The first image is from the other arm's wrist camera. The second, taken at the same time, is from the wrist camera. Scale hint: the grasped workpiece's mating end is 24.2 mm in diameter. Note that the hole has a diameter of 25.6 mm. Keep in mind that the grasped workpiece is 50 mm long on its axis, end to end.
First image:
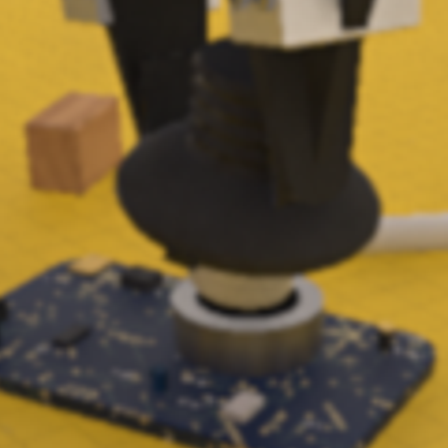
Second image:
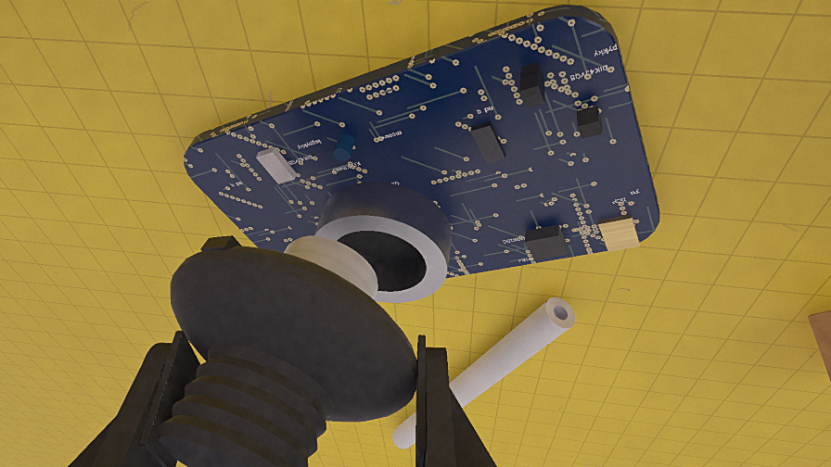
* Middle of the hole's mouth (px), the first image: [248, 296]
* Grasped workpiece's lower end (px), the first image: [240, 279]
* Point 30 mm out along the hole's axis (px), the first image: [247, 173]
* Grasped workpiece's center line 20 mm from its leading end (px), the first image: [249, 199]
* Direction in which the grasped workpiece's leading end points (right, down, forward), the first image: [-0.15, 0.73, 0.67]
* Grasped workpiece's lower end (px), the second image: [333, 268]
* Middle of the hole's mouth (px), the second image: [378, 262]
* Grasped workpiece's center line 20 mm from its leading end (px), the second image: [296, 337]
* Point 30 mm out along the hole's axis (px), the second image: [353, 365]
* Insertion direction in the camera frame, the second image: [0.15, -0.75, 0.65]
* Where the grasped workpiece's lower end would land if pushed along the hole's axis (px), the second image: [342, 238]
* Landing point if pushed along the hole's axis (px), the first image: [240, 318]

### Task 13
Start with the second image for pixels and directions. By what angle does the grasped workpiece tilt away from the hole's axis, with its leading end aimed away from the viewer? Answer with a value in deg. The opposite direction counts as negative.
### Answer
-3

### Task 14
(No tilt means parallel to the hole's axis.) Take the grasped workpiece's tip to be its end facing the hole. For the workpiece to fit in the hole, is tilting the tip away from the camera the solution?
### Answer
Yes

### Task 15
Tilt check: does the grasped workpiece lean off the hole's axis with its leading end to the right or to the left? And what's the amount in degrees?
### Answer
10° right

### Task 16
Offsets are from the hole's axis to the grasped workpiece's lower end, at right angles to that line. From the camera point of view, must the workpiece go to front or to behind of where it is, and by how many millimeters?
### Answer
To behind, 6.0 mm

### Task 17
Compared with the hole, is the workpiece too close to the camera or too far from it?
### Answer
Too close
